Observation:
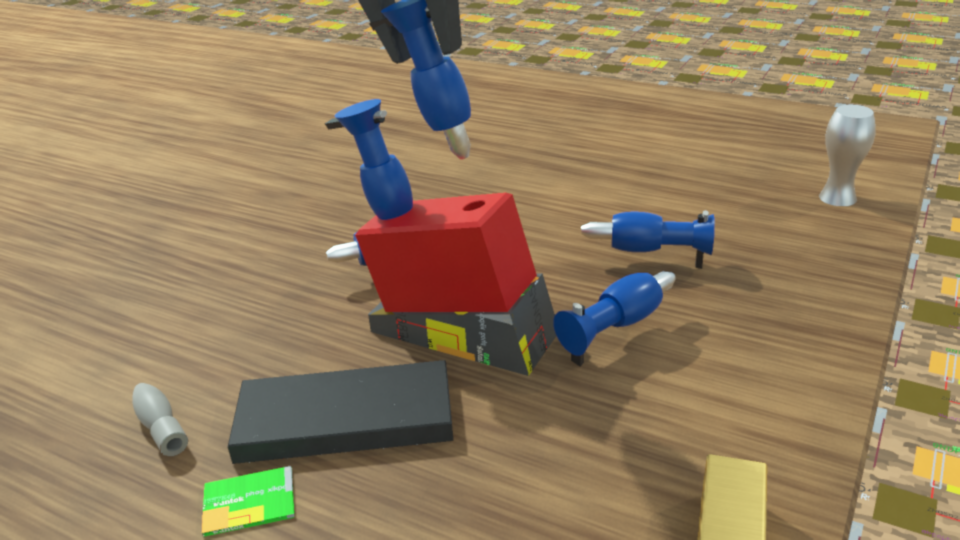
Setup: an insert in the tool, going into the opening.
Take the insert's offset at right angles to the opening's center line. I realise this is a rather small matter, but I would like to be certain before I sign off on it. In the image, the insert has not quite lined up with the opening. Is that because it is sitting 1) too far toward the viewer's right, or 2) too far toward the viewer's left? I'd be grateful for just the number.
1
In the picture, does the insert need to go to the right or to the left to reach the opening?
It needs to go to the left.
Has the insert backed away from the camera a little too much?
No
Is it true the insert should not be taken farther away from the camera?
No
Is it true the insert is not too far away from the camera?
Yes
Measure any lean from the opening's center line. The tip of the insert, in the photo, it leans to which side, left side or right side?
right
